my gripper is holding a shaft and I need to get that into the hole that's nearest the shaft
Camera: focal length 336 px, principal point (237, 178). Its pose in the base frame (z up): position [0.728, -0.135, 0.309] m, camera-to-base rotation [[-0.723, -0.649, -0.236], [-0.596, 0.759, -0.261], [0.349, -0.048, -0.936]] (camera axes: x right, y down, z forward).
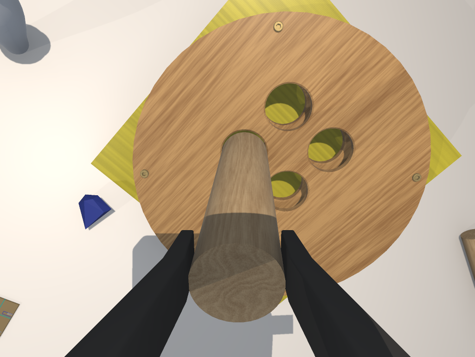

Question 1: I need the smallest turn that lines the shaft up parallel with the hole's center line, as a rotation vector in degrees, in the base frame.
[3, 0, 0]

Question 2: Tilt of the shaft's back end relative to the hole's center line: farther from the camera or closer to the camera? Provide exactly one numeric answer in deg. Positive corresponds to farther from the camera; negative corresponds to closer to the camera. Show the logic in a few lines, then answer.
If it were straight, the shaft would be seen about 16° from end-on
It's seen about 18° from end-on
Its back end leans 18 - 16 = 2° farther from the camera, so its tip points closer to the camera
=> 2

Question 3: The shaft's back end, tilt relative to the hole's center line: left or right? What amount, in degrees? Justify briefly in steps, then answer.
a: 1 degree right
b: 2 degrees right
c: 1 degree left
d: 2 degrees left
Tip at (244, 154)
50 mm back along its center line: (242, 184)
If it were straight, that would be at (245, 181)
The difference has a component of 3.6 px left
At about 1.96 px/mm, that's 3.6 / 1.96 = 1.8 mm
Its back end leans asin(1.8 / 50) = 2° that way, so its tip points right
=> d

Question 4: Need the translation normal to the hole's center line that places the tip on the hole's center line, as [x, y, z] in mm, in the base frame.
[0.1, 0.0, 0.0]

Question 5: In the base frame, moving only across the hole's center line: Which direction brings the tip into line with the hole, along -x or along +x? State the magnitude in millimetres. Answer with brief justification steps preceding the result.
Move right ≈ -0.1 mm, along [-0.68, -0.63, 0.37]
Move farther from the camera ≈ 0.0 mm, along [-0.74, 0.58, -0.34]
x: -0.1 × -0.68 + 0.0 × -0.74 = 0.1 mm
=> +x, 0.1 mm
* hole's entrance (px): (244, 153)
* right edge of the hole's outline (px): (266, 151)
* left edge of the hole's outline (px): (221, 154)
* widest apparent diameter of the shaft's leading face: 45 px
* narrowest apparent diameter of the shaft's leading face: 43 px
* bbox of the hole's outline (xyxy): [221, 130, 266, 174]
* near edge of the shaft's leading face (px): (243, 132)
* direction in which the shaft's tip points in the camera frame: [0.04, -0.37, 0.93]
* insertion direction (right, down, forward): [0.00, -0.34, 0.94]
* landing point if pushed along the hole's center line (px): (244, 153)
